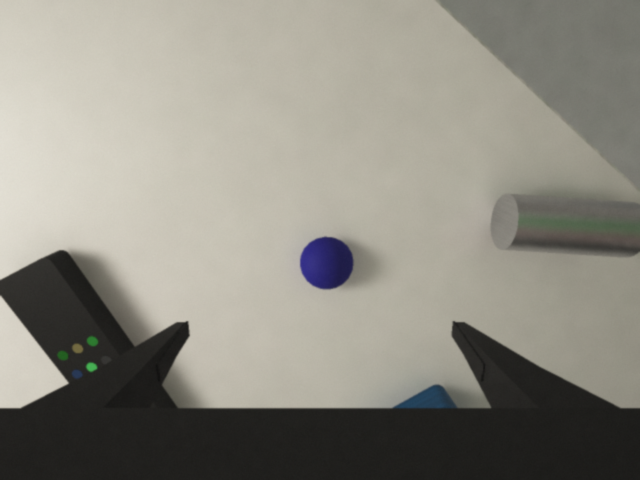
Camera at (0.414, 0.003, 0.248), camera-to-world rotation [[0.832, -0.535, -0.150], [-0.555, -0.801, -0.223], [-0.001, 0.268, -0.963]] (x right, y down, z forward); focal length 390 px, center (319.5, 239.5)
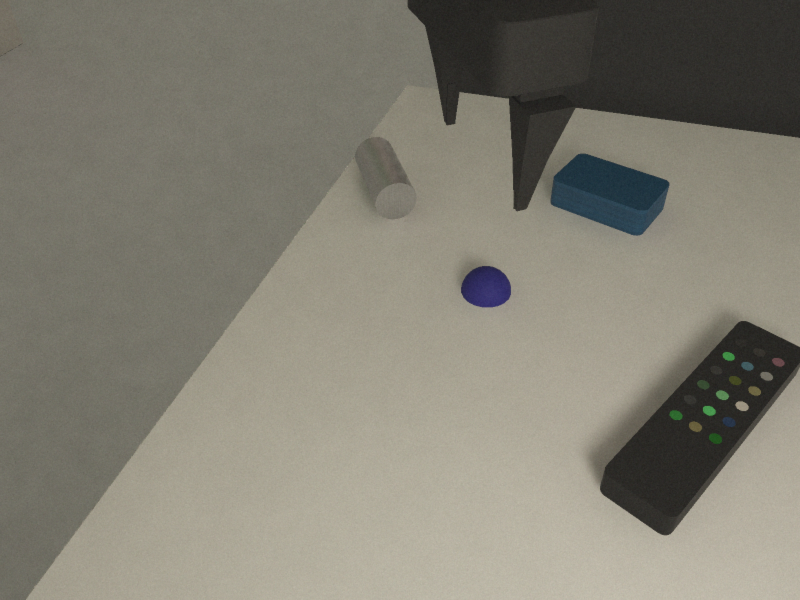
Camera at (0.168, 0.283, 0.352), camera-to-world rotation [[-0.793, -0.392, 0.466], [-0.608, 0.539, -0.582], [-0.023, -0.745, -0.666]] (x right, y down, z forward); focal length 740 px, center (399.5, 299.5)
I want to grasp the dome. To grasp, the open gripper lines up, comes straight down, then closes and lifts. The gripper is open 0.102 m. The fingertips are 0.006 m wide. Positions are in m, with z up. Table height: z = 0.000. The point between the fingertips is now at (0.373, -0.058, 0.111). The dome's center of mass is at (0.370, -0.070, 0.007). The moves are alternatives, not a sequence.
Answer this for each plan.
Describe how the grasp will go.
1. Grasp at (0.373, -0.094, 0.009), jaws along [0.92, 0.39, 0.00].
The fingers miss it, and close on air.
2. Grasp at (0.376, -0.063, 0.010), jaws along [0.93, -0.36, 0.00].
It slips out of the fingers as they lift.
